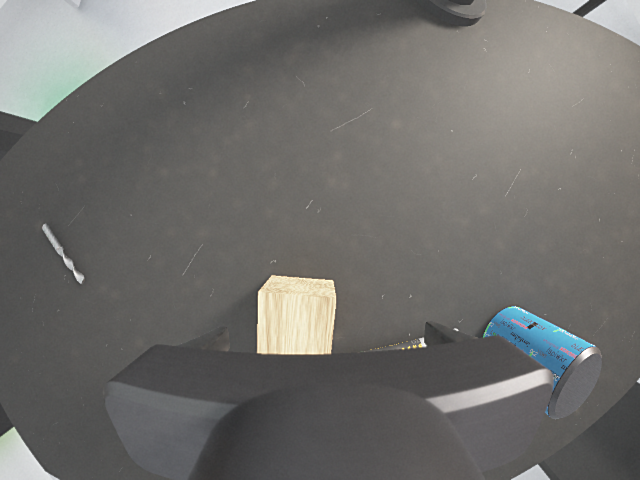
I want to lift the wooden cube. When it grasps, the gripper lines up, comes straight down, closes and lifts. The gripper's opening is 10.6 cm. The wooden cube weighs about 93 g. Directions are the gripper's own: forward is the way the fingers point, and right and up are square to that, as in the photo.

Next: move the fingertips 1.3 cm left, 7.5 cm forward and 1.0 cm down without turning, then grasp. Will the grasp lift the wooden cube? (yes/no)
yes

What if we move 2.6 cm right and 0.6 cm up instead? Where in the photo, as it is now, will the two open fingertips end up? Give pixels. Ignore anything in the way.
(274, 328) and (466, 316)

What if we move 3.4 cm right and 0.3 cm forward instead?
(291, 337) and (474, 323)
